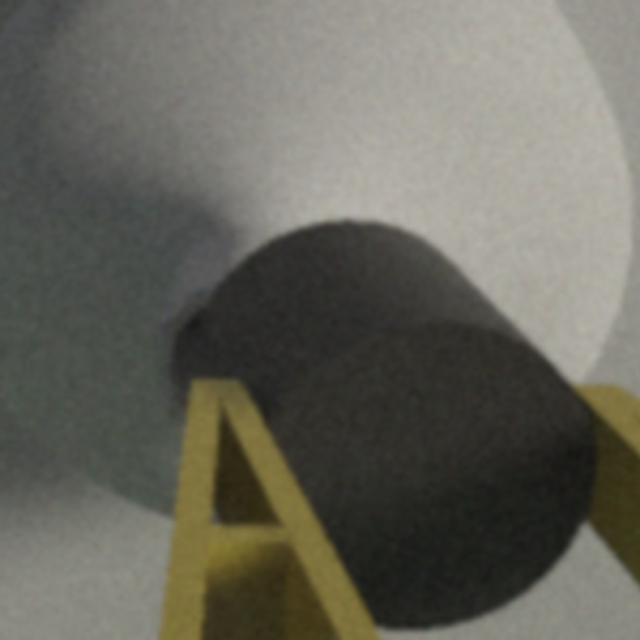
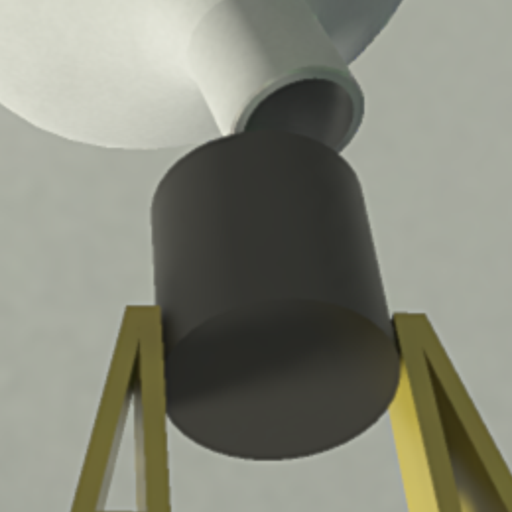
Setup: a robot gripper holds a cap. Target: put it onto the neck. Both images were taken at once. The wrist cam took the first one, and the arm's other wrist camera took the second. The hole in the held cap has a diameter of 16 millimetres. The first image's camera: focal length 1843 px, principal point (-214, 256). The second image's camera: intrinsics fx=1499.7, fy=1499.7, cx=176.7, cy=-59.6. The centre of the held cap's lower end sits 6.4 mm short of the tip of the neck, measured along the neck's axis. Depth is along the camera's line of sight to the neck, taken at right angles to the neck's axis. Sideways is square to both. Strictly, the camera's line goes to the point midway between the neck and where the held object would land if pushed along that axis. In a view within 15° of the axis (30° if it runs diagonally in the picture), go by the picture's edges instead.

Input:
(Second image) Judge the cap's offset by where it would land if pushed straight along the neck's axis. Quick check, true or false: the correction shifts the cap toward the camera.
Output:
True
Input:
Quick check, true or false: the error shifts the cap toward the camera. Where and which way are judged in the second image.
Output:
False
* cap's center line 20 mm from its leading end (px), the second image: (278, 373)
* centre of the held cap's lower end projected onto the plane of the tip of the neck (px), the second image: (235, 165)
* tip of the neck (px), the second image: (298, 125)
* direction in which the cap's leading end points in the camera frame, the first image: [0.03, -0.31, 0.95]
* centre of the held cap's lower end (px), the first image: (337, 355)
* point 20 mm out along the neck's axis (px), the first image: (232, 479)
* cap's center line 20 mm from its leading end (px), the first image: (419, 474)
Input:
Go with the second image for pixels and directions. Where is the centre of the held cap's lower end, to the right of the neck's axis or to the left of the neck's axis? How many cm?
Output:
left, 0.7 cm
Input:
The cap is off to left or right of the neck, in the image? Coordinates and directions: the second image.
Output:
Left
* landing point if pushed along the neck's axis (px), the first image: (337, 324)
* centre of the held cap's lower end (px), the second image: (256, 209)
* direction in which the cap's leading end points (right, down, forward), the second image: [-0.05, -0.55, 0.83]
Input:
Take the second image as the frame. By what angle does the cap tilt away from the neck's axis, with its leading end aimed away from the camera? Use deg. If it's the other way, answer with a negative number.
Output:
6.4
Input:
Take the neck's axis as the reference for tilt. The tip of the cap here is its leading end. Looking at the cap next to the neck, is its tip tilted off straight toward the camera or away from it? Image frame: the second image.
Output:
Its tip is tilted off away from the camera.
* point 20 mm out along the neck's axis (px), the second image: (379, 269)
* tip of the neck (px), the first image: (248, 368)
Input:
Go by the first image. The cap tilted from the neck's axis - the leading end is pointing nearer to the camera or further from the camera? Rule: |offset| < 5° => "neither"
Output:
neither
